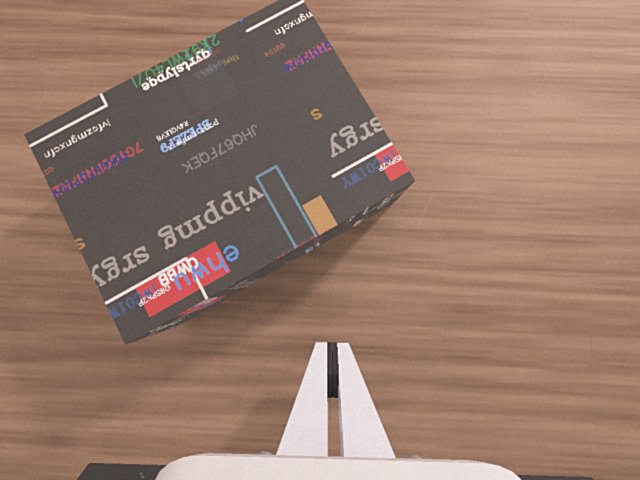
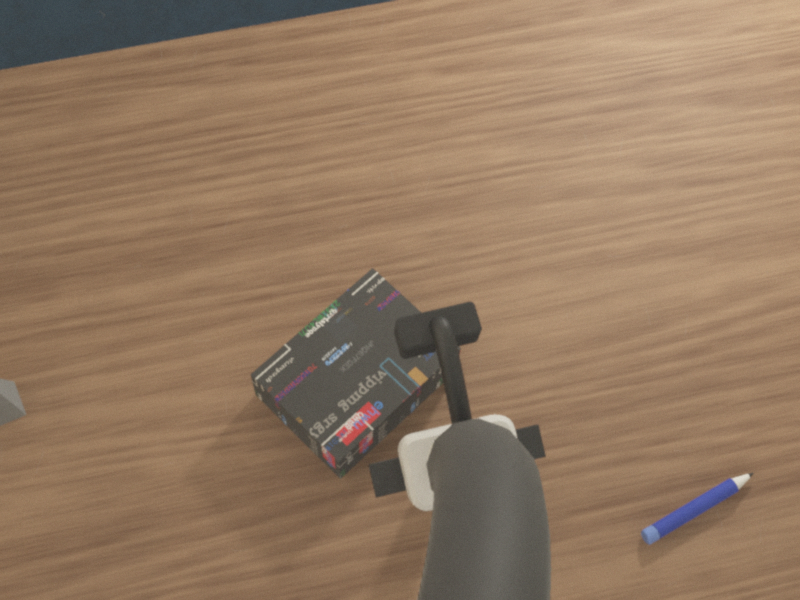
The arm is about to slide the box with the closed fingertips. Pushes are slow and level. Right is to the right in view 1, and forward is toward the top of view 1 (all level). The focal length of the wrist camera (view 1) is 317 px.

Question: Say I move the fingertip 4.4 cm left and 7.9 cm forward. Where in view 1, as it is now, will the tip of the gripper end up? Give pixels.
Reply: (240, 181)

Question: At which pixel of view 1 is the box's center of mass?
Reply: (231, 173)

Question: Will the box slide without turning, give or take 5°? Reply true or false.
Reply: true

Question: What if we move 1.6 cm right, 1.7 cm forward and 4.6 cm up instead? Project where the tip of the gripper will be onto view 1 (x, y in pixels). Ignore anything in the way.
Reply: (385, 334)

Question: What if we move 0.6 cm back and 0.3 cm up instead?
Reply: (331, 368)
